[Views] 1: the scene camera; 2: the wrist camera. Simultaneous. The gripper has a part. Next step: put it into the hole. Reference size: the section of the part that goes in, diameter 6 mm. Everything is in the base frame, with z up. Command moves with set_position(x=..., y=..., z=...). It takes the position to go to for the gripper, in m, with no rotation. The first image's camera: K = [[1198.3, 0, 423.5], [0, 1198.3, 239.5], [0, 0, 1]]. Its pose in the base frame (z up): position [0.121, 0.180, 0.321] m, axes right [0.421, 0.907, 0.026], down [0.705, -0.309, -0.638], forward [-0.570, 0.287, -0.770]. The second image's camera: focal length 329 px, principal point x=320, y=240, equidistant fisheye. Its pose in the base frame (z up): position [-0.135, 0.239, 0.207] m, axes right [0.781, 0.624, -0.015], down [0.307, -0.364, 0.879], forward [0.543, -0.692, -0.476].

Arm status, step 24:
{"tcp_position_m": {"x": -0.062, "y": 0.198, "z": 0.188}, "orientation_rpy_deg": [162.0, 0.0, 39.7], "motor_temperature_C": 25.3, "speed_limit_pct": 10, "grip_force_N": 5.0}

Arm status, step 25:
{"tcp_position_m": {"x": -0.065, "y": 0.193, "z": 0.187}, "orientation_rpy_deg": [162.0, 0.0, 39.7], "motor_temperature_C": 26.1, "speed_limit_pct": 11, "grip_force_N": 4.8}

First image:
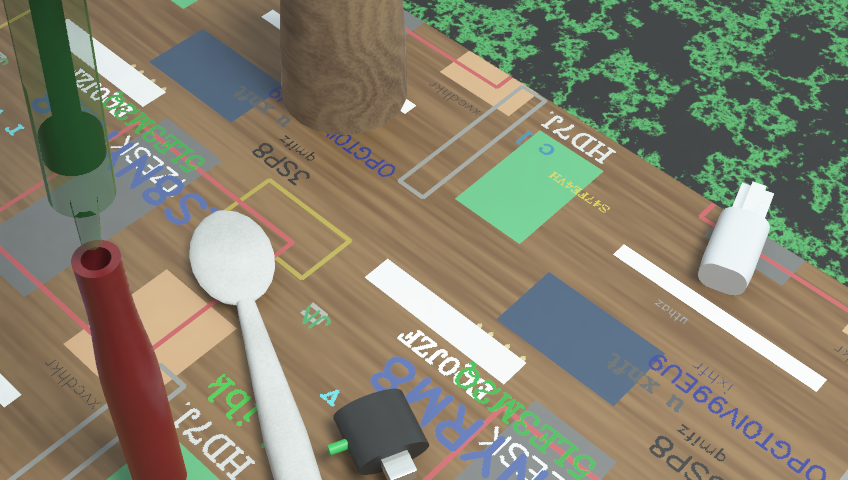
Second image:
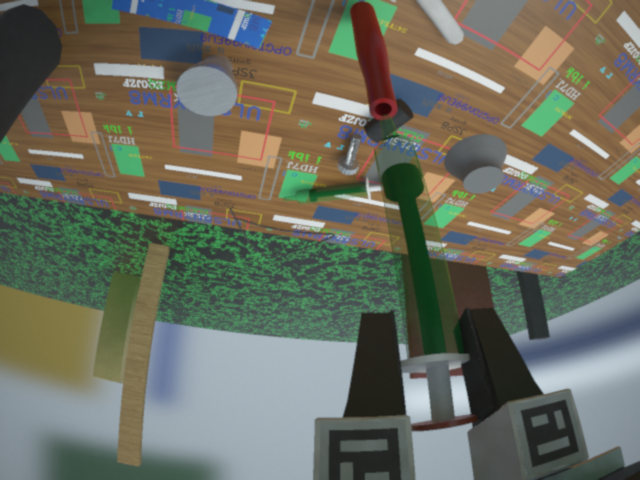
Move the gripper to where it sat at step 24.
set_position(x=-0.062, y=0.198, z=0.188)
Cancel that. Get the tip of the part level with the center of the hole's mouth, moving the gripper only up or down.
set_position(x=-0.065, y=0.193, z=0.181)
